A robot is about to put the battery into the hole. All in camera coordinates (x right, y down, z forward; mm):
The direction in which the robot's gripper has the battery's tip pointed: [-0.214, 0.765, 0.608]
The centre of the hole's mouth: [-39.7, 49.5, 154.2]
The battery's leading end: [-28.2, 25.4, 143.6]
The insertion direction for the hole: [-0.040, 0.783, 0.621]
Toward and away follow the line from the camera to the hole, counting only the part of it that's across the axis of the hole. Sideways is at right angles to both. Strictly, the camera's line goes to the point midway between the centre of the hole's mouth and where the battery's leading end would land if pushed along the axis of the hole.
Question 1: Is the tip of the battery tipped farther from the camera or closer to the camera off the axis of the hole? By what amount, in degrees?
Farther, 3 degrees
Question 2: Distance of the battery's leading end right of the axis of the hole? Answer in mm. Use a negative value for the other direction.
+12
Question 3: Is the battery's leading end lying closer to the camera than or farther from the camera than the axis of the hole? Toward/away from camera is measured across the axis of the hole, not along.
Farther
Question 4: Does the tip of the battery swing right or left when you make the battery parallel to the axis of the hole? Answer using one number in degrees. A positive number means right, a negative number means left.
+10
